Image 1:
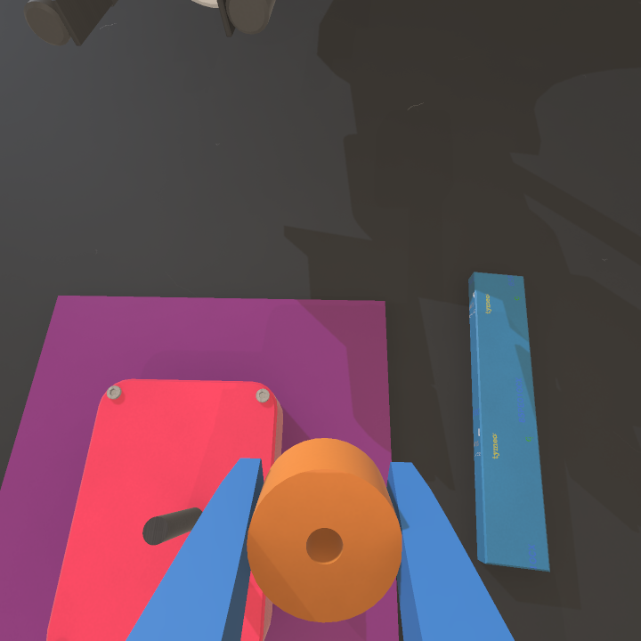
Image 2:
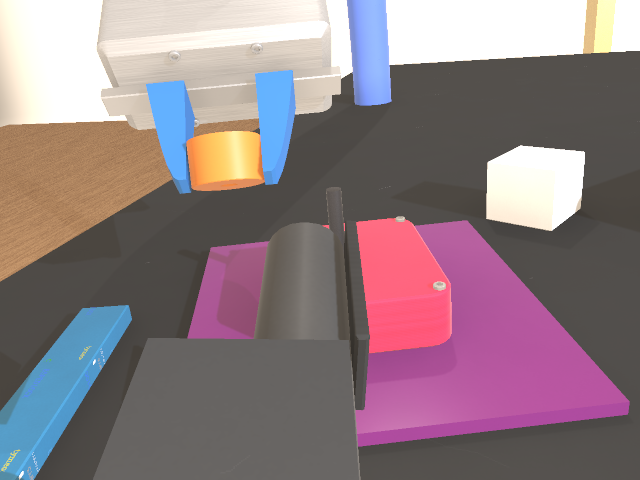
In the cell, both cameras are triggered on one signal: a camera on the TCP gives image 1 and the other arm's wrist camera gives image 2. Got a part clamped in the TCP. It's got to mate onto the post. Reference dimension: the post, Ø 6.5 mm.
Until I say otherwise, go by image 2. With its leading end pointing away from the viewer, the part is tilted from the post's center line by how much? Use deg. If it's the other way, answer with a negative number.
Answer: -23.0
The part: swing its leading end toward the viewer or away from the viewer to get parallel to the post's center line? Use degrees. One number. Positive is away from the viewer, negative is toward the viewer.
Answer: 23.0
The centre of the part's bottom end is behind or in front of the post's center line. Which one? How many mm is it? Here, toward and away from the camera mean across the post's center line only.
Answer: in front, 7.9 mm
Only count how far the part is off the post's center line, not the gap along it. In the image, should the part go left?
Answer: No
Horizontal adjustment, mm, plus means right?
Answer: 43.0 mm
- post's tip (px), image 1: [155, 530]
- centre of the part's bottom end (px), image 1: [324, 499]
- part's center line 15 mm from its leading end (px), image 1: [324, 535]
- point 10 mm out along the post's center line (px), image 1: [138, 536]
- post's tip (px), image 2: [333, 189]
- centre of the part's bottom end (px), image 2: [229, 185]
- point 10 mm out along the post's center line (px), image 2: [331, 166]
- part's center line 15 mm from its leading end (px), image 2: [224, 148]
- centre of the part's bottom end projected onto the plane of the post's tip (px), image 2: [232, 205]
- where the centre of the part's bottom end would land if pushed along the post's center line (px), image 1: [324, 497]
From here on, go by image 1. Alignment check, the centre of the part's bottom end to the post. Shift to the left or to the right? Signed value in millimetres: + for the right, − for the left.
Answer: -43.0
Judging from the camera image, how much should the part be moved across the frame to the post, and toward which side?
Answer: 43.0 mm toward the left
